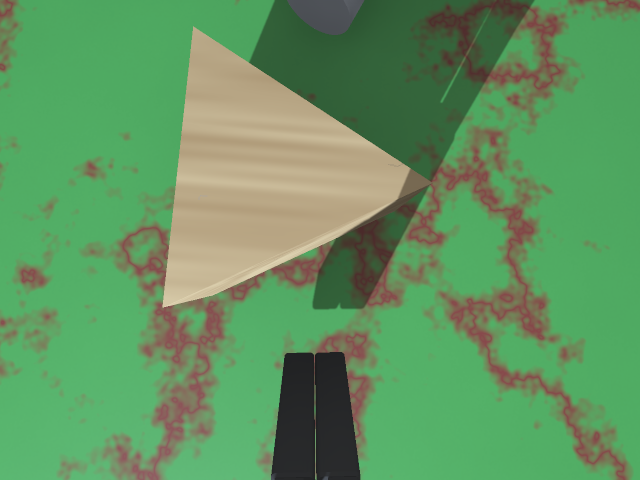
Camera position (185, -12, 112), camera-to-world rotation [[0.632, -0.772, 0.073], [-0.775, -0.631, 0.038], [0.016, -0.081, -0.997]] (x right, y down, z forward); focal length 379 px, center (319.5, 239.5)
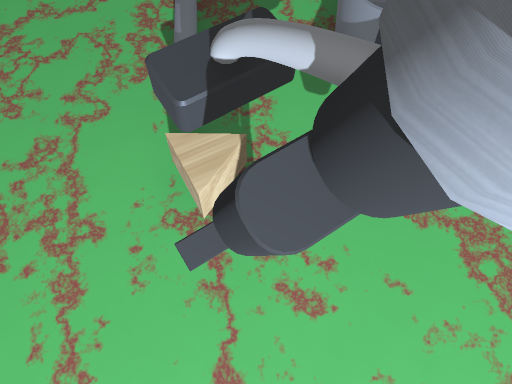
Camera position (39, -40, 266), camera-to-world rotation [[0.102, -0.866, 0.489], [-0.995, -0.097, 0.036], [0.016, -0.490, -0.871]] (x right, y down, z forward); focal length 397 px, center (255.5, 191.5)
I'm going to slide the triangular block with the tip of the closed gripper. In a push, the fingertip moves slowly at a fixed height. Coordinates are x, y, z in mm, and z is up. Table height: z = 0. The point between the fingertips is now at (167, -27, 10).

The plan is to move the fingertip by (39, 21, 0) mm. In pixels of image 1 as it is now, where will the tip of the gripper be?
(343, 200)

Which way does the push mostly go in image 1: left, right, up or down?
up

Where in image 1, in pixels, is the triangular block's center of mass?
(273, 189)

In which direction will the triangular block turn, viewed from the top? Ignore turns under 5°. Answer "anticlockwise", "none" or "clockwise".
anticlockwise
